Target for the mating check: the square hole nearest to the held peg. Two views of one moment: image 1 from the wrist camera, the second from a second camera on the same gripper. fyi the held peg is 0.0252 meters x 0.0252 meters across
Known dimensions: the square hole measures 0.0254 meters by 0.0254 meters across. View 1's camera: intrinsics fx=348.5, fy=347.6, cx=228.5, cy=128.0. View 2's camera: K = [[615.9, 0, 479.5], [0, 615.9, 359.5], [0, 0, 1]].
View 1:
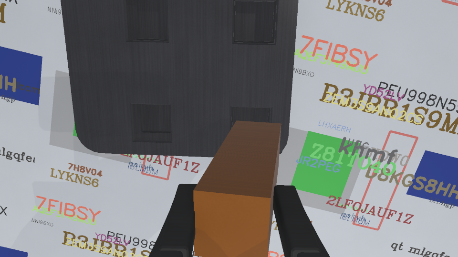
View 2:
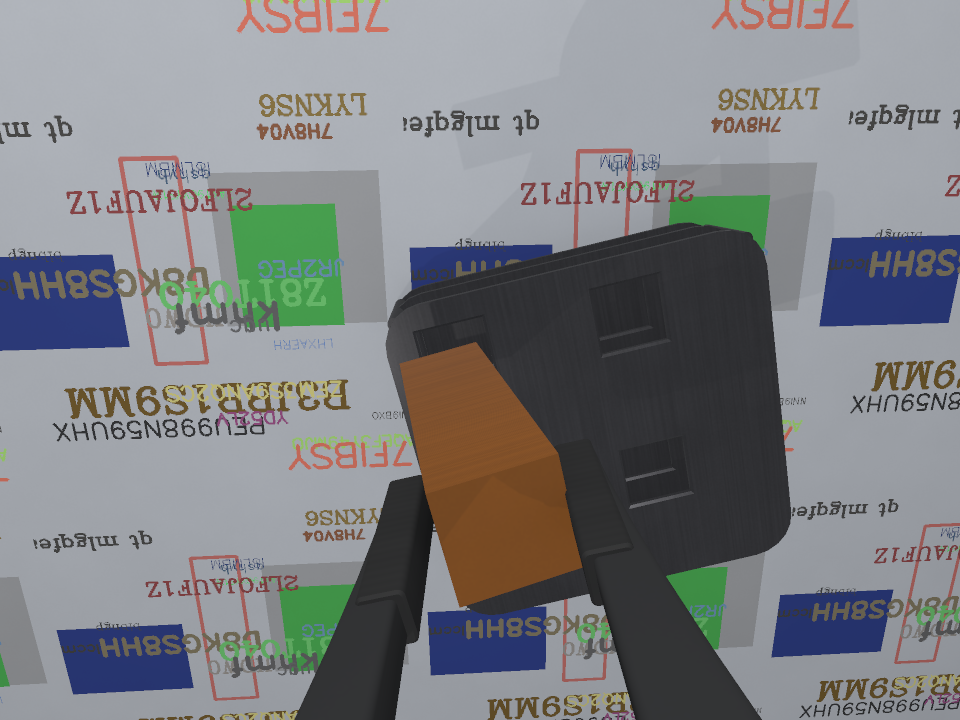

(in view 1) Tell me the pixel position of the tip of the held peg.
(257, 143)
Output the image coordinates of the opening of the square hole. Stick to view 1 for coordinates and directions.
(250, 126)
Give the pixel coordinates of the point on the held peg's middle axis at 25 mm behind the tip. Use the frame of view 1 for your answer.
(252, 159)
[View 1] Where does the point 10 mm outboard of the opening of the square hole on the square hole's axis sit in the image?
(250, 131)
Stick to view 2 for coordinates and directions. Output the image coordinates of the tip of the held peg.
(447, 388)
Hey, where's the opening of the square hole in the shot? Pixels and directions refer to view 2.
(457, 357)
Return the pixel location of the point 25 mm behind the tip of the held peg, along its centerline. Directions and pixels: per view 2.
(458, 415)
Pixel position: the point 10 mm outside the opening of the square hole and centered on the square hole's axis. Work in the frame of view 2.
(457, 365)
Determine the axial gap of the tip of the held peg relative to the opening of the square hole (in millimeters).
32.8
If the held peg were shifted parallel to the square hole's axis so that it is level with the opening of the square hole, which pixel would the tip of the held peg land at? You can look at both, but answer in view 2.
(447, 359)
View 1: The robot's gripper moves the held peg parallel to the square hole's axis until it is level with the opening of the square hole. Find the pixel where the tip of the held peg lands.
(256, 126)
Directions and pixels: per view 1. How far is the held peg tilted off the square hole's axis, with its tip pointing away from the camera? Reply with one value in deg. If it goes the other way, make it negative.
1
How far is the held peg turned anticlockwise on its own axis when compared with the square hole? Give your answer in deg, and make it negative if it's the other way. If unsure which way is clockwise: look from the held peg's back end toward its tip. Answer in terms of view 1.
0
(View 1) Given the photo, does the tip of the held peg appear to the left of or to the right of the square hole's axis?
Right
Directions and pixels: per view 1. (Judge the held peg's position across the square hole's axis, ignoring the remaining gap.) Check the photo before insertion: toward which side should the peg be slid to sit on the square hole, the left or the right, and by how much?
The left, 3.6 mm
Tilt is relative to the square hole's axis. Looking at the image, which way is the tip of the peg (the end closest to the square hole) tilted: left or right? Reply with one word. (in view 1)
right
